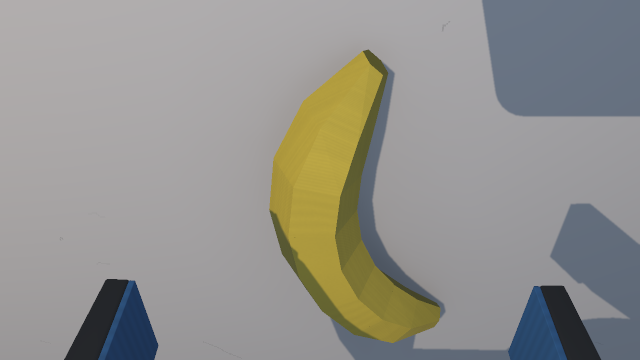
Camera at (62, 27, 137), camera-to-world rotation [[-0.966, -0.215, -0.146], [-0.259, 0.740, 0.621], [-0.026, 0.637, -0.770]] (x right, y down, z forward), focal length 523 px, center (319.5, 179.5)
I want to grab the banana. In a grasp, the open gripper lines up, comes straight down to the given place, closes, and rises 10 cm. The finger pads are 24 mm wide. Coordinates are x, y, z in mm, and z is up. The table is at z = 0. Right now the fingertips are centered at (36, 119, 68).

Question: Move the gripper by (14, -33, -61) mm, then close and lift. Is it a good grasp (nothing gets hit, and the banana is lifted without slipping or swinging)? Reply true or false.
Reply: false

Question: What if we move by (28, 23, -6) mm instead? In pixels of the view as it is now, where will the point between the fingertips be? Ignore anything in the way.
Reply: (198, 328)

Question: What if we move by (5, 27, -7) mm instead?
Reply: (284, 351)
